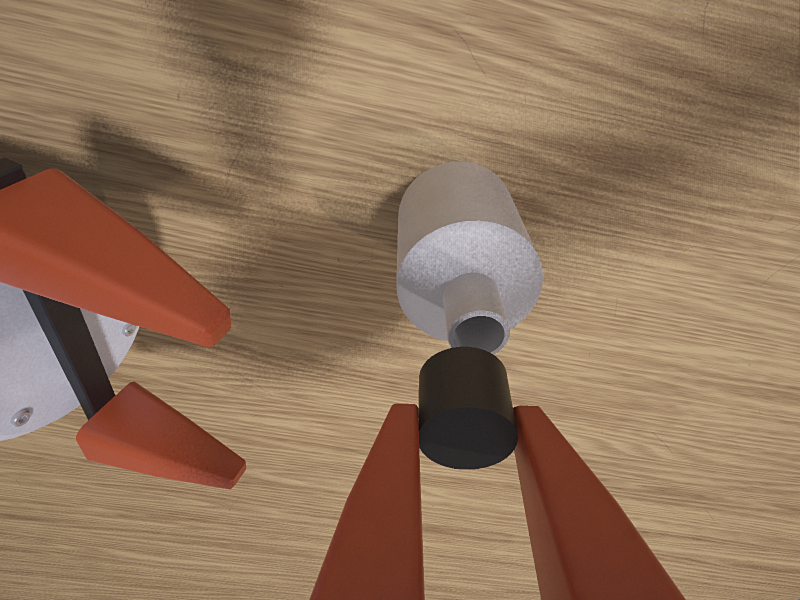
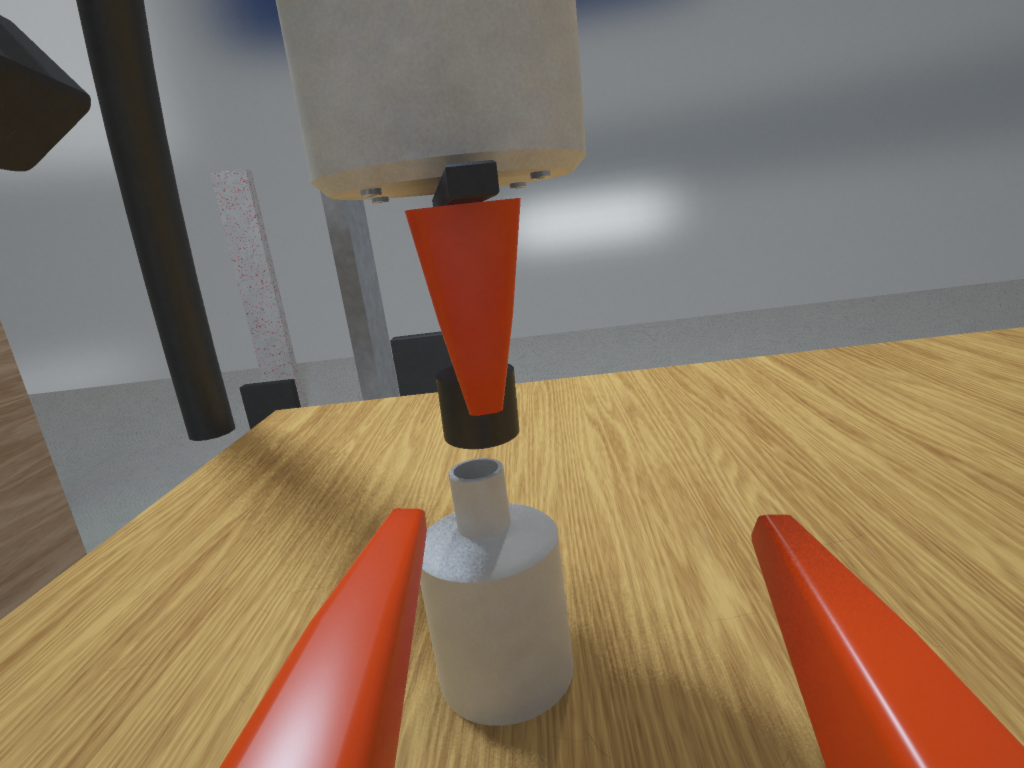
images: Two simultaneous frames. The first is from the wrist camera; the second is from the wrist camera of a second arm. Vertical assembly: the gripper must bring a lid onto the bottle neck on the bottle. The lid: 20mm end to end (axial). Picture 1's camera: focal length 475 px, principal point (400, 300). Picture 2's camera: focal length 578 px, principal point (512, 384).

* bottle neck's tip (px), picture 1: (478, 336)
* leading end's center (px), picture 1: (462, 378)
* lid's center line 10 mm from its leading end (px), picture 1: (464, 407)
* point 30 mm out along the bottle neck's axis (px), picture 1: (495, 419)
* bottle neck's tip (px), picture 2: (475, 468)
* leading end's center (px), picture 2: (481, 433)
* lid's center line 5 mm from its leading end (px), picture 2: (480, 418)
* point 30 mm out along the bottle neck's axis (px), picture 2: (461, 378)
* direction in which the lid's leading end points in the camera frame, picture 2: [0.09, 0.95, 0.31]
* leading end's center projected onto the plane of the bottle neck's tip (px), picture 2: (487, 474)
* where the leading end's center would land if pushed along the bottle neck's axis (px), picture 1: (457, 344)
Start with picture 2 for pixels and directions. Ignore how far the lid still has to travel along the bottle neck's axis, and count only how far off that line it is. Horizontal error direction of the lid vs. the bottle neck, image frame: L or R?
R
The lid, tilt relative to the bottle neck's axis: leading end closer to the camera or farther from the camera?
farther
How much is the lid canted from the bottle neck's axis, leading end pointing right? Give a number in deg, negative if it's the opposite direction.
-2
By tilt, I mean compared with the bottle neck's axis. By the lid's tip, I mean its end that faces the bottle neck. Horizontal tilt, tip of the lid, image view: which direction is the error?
Left
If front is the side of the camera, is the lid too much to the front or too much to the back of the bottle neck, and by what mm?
Too much to the front, 5.5 mm.
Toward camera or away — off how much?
5.5 mm toward the camera.
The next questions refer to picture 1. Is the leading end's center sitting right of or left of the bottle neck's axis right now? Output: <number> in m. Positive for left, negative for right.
0.0062
